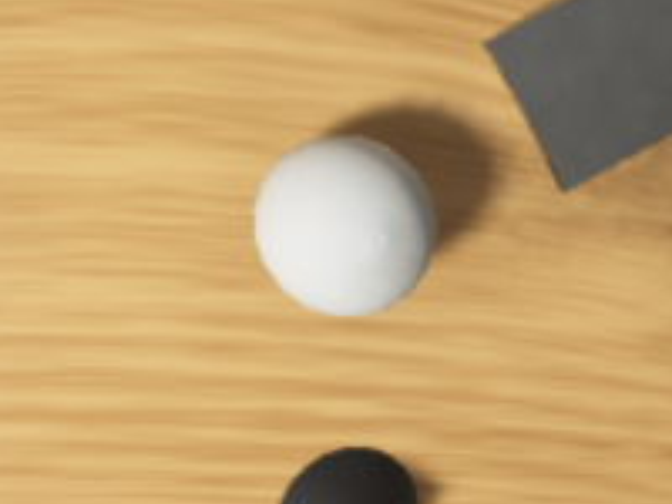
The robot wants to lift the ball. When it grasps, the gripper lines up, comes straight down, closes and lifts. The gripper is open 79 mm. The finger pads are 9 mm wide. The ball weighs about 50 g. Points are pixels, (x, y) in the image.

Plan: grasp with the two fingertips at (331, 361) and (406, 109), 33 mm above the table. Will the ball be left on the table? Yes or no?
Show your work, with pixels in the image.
Way in: clear.
The fingers overlap it by 21 mm from their tips.
Width at the pads: 51 mm
Once gripped, the pads press on it about 10° from head-on.
Weight: about 50 g
Center of mass: (345, 225), 6 mm horizontally from the middle of where it's gripped
The pads can hold that.
Answer: No
